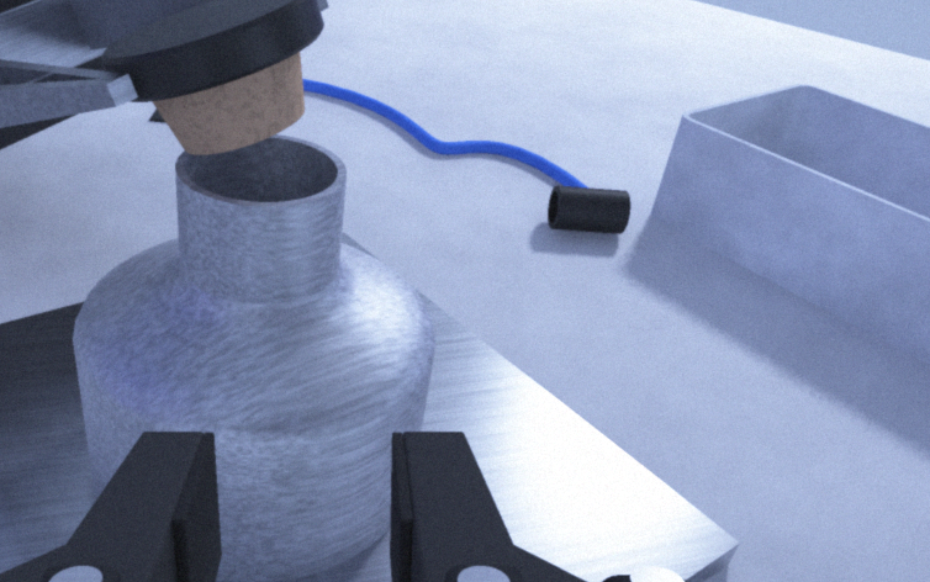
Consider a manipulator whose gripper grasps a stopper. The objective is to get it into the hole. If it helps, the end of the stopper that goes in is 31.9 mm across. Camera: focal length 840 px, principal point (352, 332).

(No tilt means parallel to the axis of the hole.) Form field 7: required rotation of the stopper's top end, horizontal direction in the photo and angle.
Right, 20°
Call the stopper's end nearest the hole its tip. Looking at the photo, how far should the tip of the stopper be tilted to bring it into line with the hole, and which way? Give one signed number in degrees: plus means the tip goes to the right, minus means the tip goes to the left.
-20°
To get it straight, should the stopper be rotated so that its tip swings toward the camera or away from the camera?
Away from the camera
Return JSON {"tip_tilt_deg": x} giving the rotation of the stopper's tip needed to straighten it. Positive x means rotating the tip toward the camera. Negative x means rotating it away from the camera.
{"tip_tilt_deg": -6}
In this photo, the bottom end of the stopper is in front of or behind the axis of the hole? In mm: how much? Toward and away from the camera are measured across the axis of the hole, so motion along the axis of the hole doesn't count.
5 mm behind
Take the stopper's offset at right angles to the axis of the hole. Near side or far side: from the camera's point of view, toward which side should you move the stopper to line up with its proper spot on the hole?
Near side
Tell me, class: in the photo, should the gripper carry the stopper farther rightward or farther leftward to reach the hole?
It should carry it farther rightward.
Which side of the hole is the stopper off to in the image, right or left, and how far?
Left, 4 mm
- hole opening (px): (262, 167)
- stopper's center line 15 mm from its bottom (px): (219, 58)
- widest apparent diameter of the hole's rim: 153 px
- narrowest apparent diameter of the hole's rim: 65 px
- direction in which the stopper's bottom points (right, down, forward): [0.27, 0.82, 0.50]
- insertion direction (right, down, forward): [-0.08, 0.81, 0.58]
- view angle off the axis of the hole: 65 deg
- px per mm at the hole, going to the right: 4.7
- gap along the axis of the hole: 7 mm
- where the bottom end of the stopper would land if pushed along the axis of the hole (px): (244, 157)
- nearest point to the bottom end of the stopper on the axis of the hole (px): (262, 137)
